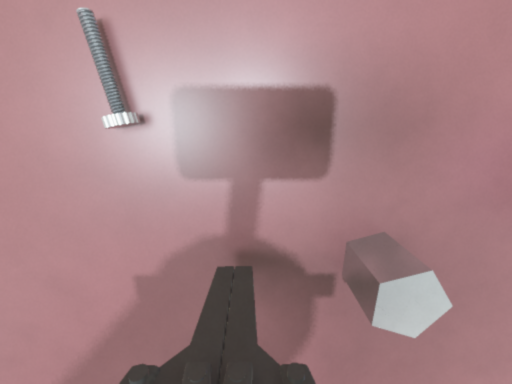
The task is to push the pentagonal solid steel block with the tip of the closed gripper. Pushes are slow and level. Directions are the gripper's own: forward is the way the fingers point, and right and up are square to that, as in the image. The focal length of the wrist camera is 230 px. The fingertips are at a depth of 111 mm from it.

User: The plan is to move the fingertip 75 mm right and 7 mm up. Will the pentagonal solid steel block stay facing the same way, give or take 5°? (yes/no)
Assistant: no

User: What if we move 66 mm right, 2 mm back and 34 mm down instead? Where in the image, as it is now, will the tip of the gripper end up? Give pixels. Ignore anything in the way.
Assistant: (365, 335)

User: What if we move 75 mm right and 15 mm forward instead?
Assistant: (374, 258)

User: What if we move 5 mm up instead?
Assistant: (234, 267)
